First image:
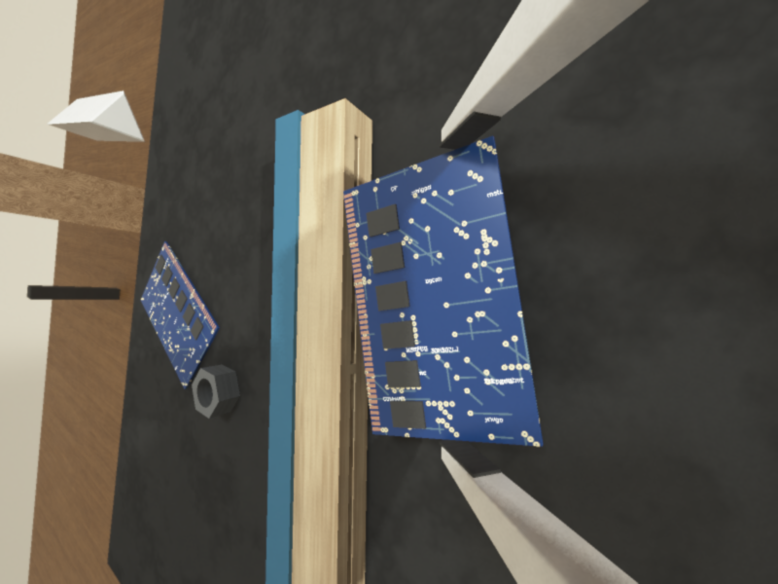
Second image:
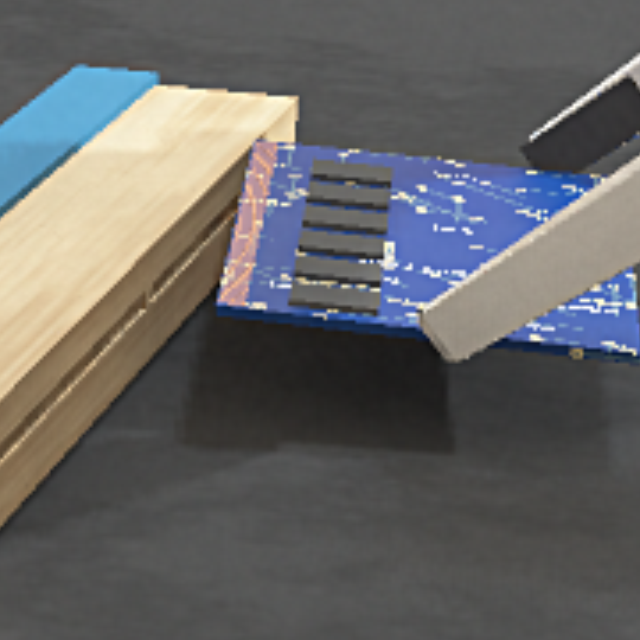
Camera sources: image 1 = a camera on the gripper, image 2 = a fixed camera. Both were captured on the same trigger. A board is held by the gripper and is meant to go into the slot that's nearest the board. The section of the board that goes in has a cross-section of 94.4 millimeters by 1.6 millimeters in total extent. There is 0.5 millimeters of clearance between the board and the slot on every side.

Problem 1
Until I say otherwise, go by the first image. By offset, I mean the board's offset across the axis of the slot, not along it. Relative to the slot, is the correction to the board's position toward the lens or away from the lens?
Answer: Away from the lens

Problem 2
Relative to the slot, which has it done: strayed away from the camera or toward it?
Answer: toward

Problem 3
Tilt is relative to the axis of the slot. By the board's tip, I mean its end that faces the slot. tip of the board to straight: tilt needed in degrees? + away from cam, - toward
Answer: +3°

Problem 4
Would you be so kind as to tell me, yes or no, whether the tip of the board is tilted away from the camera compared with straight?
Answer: No

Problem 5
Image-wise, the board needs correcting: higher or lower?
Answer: Higher

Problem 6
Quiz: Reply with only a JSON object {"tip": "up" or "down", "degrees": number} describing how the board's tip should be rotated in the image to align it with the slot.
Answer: {"tip": "up", "degrees": 8}

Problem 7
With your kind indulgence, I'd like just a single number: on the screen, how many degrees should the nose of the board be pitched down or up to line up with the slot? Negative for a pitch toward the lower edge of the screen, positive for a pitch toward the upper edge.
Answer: +8°

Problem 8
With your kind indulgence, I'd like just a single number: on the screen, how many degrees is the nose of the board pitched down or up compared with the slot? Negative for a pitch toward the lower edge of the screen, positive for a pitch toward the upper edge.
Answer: -8°
